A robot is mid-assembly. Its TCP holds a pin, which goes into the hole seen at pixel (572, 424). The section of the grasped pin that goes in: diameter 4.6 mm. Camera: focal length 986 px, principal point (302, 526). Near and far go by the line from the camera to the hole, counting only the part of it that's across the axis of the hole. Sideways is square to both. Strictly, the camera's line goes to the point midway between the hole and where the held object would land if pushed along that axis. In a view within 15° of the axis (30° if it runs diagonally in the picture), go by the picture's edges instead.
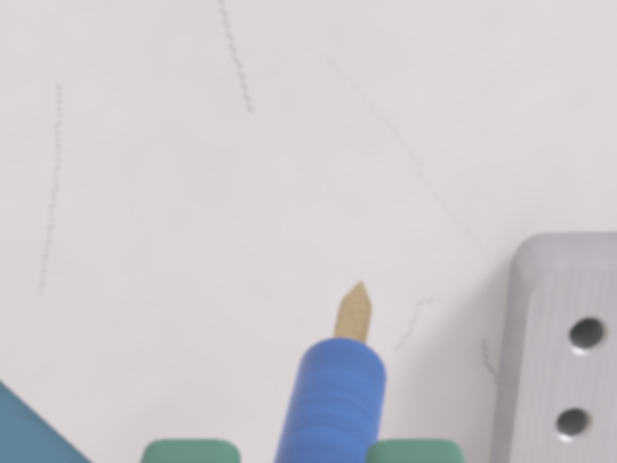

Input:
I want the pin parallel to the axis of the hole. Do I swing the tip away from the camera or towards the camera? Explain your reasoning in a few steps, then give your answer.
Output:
Tip at (361, 282)
30 mm back along its center line: (335, 406)
If it were straight, that would be at (374, 379)
The difference has a component of 14.4 px away from the camera
At about 7.44 px/mm, that's 14.4 / 7.44 = 1.9 mm
Its rear end leans asin(1.9 / 30) = 4° that way, so its tip points towards the camera
Final answer: Away
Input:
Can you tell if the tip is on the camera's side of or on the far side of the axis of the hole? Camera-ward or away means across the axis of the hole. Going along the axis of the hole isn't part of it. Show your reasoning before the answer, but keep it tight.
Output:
Tip at (361, 282), hole at (572, 424)
Gap along the axis ≈ 5.2 mm
Pushed straight in, it lands at (359, 269)
Its miss has a component of 216.8 px towards the camera
Scale that way ≈ 5.74 px/mm
Offset = 216.8 / 5.74 = 37.8 mm
Final answer: Camera's side
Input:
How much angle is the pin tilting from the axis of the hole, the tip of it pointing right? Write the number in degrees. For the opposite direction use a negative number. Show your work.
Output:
Tip at (361, 282)
30 mm back along its center line: (335, 406)
If it were straight, that would be at (374, 379)
The difference has a component of 46.0 px left
At about 8.3 px/mm, that's 46.0 / 8.3 = 5.5 mm
Its rear end leans asin(5.5 / 30) = 11° that way, so its tip points right
Final answer: 11
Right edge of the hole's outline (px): (588, 419)
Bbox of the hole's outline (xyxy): [556, 410, 589, 438]
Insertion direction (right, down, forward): [0.00, -0.59, 0.81]
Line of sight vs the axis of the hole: 33°
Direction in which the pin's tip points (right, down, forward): [0.14, -0.68, 0.72]
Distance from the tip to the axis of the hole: 44.5 mm
